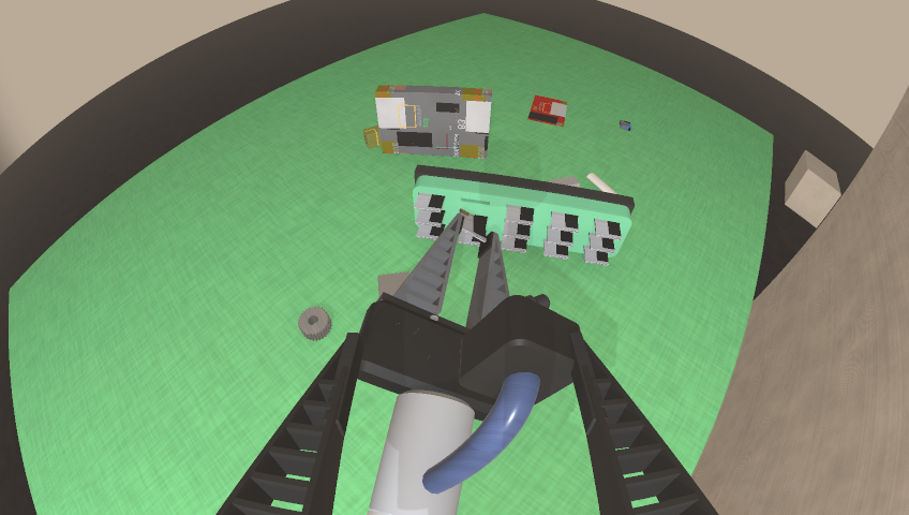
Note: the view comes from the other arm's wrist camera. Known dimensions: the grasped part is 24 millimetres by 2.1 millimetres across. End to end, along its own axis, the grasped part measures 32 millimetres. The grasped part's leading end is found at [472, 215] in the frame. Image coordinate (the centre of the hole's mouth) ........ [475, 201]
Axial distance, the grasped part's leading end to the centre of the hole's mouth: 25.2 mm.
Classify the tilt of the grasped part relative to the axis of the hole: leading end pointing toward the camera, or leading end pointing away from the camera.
Away
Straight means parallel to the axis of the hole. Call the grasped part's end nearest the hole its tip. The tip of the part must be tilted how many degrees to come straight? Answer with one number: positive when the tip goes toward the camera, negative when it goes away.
+18.4°
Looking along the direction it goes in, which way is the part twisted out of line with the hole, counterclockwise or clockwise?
It's twisted 27.3° clockwise out of line.
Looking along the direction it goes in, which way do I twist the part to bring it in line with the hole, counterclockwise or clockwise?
Twist it 27.3° counterclockwise.
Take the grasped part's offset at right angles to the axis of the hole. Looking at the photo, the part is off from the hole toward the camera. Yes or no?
Yes
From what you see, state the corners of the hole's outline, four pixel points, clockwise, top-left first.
[461, 198], [490, 202], [489, 205], [461, 201]
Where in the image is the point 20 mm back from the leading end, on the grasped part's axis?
[472, 227]
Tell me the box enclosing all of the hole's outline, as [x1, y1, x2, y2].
[461, 198, 490, 205]
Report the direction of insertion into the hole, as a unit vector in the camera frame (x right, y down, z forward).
[0.18, -0.77, 0.61]
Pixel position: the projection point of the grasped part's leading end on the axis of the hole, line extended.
[471, 221]
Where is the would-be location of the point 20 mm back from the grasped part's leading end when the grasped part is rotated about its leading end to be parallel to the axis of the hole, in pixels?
[468, 232]
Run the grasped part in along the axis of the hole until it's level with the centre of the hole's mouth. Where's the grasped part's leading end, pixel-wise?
[476, 195]
